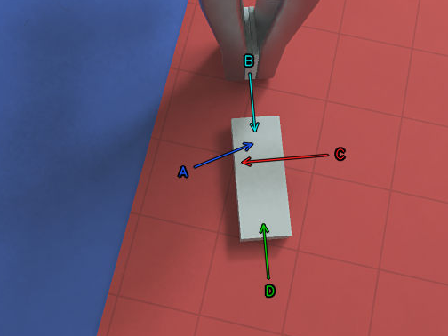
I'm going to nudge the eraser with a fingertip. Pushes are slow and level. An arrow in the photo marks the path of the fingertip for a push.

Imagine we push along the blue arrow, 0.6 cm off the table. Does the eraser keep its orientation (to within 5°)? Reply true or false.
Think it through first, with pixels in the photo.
The push goes from (194, 167) to (251, 144).
In the photo, it goes mostly right.
The center of mass is at (259, 178).
The push's line passes above the center of mass.
Pushing right, above the center of mass, turns it clockwise.
Answer: false
